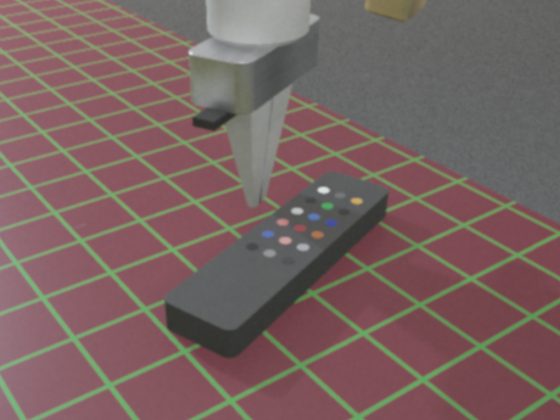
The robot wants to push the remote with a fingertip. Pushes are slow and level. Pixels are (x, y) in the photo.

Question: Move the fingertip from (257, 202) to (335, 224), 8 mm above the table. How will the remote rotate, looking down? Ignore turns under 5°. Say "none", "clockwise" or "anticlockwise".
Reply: clockwise
